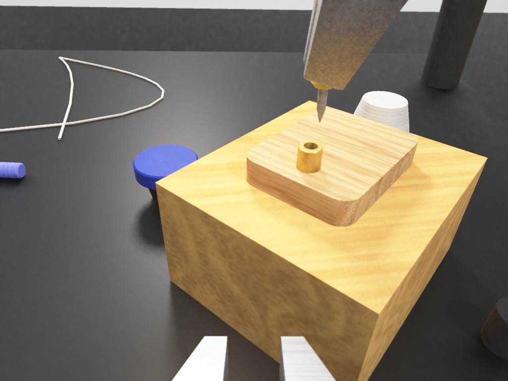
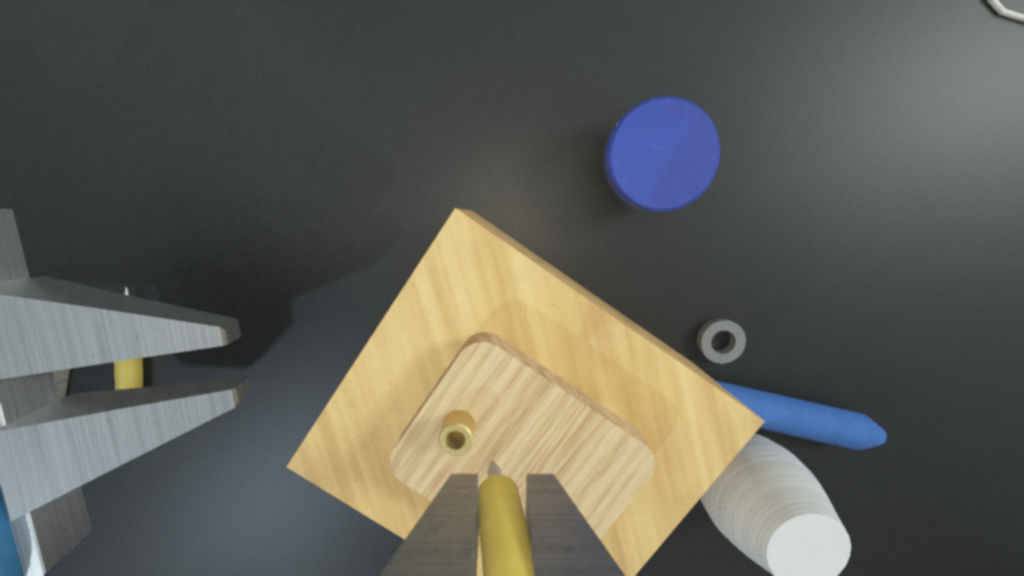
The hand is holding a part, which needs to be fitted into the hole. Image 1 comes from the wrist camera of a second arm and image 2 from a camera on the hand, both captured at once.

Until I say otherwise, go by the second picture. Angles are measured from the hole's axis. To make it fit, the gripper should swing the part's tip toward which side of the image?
Right

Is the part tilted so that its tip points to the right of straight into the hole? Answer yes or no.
no

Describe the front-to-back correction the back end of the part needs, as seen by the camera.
Leaning away from the camera

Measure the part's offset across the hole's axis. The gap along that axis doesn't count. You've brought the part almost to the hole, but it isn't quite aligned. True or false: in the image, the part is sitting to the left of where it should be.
False

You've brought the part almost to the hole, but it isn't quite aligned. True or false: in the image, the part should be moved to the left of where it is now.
True

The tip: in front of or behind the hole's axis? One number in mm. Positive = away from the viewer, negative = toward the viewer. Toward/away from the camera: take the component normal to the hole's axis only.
+1.6

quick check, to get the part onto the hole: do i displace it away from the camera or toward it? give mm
toward the camera, 1.6 mm
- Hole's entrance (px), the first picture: (310, 145)
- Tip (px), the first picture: (319, 122)
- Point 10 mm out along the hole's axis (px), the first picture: (313, 123)
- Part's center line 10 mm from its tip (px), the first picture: (322, 98)
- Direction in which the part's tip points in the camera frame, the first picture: [-0.02, 0.88, 0.48]
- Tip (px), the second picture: (492, 460)
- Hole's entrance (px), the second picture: (455, 440)
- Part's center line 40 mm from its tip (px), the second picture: (508, 560)
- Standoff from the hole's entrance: 5.4 mm
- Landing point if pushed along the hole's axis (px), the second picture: (493, 451)
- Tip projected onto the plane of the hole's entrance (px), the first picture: (318, 133)

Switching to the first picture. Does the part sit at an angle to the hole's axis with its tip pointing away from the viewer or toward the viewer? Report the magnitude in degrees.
Toward, 7 degrees
